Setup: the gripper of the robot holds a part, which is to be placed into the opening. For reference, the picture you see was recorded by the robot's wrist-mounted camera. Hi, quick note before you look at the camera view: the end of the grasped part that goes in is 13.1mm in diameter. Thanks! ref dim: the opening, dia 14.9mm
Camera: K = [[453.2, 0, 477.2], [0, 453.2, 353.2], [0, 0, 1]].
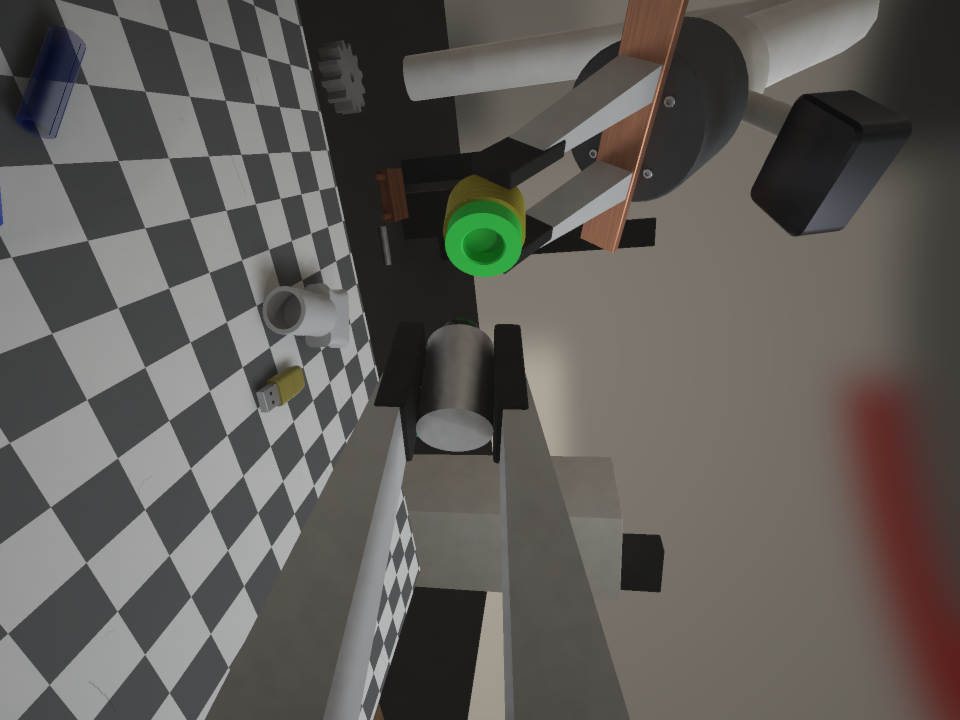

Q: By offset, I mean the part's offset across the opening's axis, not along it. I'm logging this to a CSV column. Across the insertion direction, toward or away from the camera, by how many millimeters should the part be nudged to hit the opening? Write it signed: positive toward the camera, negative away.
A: -0.7
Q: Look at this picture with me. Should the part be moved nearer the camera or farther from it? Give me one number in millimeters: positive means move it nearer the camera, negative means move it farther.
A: -0.7 mm
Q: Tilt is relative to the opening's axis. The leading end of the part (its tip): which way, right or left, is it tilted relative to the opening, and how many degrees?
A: Left, 2°
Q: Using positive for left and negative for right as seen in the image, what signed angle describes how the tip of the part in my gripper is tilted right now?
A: 2°
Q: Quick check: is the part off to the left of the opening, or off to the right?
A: It's off to the left.
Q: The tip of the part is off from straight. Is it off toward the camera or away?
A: away
